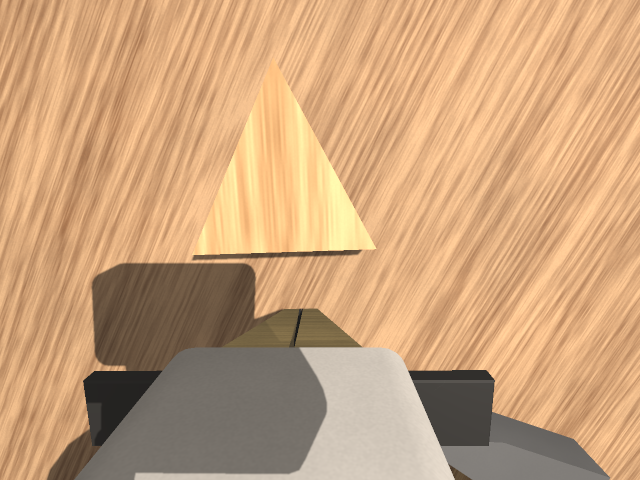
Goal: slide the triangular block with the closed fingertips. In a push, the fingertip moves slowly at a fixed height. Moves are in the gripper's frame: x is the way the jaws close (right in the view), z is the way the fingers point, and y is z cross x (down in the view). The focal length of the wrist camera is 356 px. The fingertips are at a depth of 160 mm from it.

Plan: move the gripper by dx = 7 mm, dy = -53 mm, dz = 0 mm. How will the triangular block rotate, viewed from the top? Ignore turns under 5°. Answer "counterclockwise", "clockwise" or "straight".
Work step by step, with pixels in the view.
The push goes from (301, 323) to (317, 204).
In the view, it goes mostly up.
The center of mass is at (282, 190).
The push's line passes right of the center of mass.
Pushing up, right of the center of mass, turns it counterclockwise.
Answer: counterclockwise
